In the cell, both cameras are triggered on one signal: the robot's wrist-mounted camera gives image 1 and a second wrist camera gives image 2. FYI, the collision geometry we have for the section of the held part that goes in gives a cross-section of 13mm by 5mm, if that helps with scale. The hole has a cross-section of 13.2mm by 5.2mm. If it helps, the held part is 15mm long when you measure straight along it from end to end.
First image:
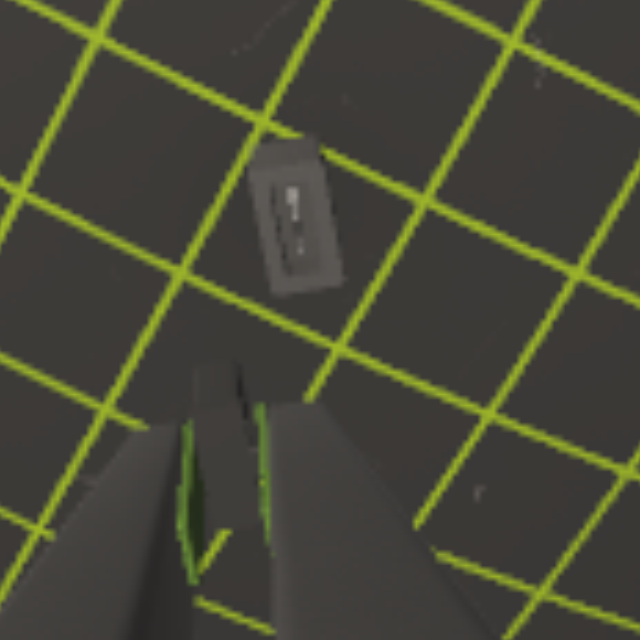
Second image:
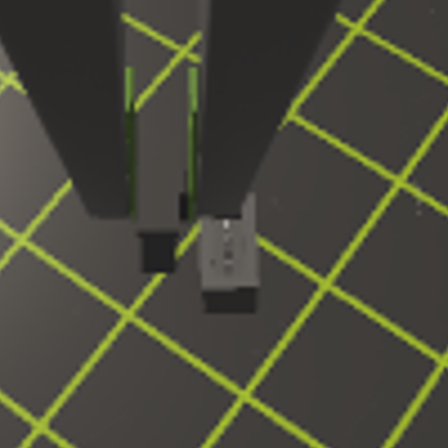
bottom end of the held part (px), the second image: (158,233)
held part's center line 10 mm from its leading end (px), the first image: (227,449)
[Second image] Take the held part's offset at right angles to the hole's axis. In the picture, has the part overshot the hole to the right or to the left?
It has overshot to the left.
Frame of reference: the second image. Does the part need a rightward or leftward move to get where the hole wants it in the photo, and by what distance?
Rightward, 10.8 mm
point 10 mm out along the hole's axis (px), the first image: (297,256)
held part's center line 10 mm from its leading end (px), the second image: (158,199)
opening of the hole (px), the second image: (228,239)
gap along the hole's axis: 2.82 cm
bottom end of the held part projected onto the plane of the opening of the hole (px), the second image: (170,300)
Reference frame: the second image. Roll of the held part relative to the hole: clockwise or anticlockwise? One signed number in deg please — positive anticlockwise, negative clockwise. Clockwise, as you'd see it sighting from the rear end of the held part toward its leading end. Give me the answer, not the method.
0
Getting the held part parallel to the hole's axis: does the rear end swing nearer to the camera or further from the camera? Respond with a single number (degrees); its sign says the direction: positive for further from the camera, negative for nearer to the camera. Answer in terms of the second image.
-2
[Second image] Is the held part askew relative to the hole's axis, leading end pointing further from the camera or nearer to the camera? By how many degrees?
nearer, 2°
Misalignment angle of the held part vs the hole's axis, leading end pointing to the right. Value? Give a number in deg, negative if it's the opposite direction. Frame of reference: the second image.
-4
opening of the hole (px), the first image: (297,229)
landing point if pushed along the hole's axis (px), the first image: (236,315)
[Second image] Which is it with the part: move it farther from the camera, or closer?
Move it farther from the camera, 10.3 mm.
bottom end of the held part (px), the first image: (226,411)
